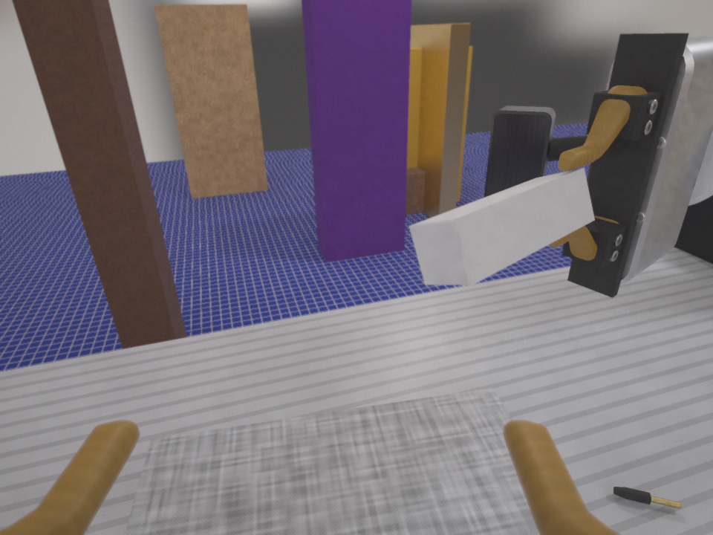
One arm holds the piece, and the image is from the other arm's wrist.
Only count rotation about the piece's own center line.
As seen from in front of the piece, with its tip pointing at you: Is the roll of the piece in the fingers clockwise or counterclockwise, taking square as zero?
Counterclockwise
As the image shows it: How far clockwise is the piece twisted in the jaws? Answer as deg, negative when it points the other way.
-23.0
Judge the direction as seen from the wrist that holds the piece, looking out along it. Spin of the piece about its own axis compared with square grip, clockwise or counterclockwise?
Clockwise
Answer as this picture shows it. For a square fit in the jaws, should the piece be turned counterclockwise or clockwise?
Clockwise
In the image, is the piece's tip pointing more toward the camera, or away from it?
Toward
